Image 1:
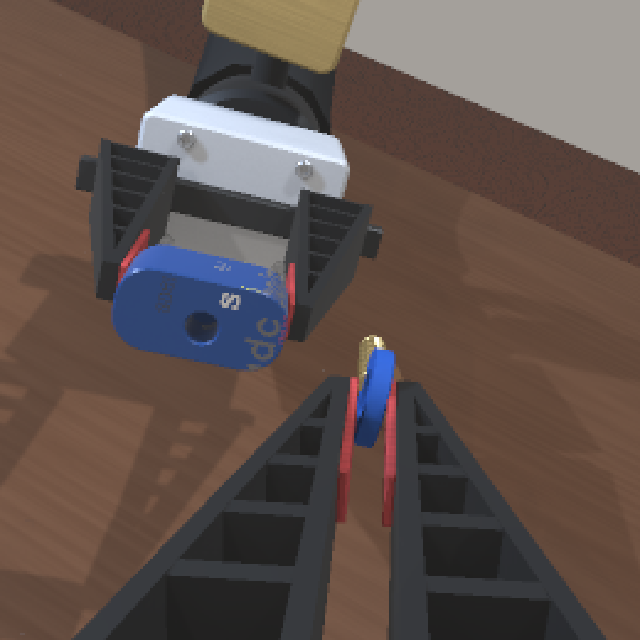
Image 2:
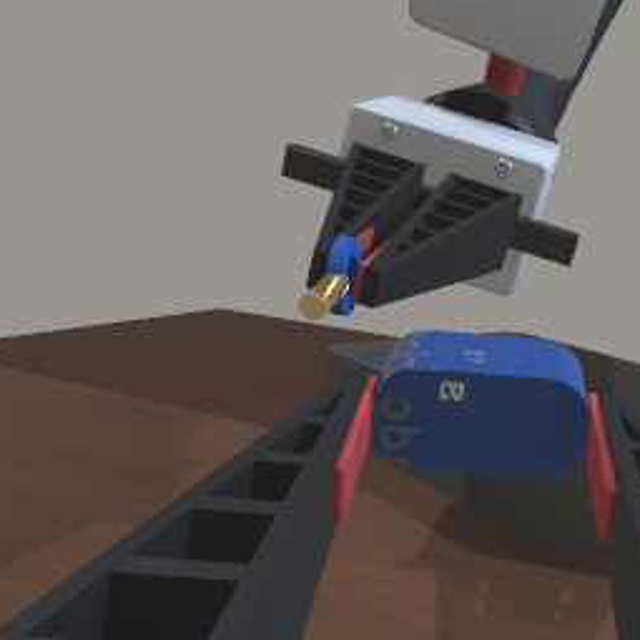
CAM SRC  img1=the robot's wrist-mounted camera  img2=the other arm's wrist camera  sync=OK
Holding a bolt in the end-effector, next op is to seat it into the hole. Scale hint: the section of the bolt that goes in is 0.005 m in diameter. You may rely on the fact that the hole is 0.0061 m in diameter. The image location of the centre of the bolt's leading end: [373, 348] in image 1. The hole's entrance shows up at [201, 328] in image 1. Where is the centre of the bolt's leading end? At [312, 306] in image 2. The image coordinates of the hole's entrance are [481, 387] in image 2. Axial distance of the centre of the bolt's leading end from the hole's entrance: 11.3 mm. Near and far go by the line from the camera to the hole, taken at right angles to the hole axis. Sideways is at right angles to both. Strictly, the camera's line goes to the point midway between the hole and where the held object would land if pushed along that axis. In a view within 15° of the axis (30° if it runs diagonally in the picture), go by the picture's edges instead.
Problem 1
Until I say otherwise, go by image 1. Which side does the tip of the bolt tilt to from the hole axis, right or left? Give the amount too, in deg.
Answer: 5 degrees right
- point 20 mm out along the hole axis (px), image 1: [188, 371]
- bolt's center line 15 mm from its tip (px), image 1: [373, 383]
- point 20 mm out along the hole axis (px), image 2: [484, 343]
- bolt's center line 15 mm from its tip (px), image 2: [336, 283]
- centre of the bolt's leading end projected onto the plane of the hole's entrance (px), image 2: [296, 329]
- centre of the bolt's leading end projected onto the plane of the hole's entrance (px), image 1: [368, 326]
